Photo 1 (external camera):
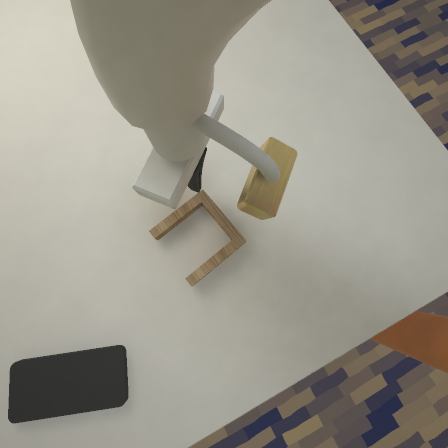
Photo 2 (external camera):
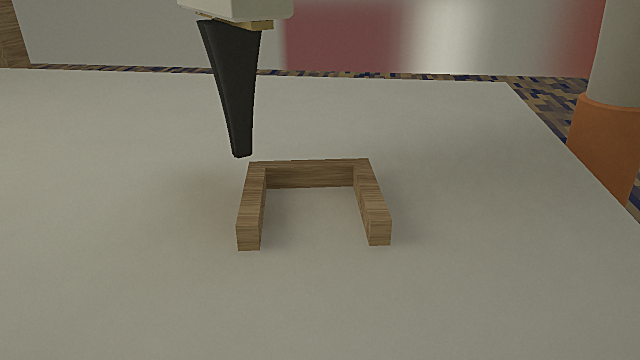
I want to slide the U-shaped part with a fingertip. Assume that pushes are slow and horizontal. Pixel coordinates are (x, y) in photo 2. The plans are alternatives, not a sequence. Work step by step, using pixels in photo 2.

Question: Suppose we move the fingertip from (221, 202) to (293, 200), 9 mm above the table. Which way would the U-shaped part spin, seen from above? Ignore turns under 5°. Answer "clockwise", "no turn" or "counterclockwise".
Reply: Center of mass: (311, 191)
Looking along the push, its line passes 12 mm right of the center of mass.
Pushing on the right turns it counterclockwise.
Answer: counterclockwise

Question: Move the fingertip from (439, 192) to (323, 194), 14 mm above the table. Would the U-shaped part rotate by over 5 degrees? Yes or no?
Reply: Center of mass: (311, 191)
Looking along the push, its line passes 12 mm left of the center of mass.
Pushing on the left turns it clockwise.
Answer: Yes

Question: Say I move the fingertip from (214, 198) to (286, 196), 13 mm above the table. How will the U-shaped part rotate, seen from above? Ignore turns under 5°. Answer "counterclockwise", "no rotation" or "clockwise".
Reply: Center of mass: (311, 191)
Looking along the push, its line passes 12 mm right of the center of mass.
Pushing on the right turns it counterclockwise.
Answer: counterclockwise

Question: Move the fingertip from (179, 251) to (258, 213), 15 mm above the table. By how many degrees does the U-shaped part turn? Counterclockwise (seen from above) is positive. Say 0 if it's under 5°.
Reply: Center of mass: (311, 191)
Looking along the push, its line passes 2 mm right of the center of mass.
The fingertip meets that side 43° from head-on, so it slides along it, and the force ends up right of the center of mass.
That turns it counterclockwise.
Answer: 10

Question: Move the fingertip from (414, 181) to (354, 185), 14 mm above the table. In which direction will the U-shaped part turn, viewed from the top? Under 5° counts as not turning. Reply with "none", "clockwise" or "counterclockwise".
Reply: Center of mass: (311, 191)
Looking along the push, its line passes 1 mm left of the center of mass.
That leaves almost no lever to turn it.
Answer: none

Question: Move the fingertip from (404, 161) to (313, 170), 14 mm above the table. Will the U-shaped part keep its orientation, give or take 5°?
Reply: Center of mass: (311, 191)
Looking along the push, its line passes 30 mm right of the center of mass.
Pushing on the right turns it counterclockwise.
Answer: No
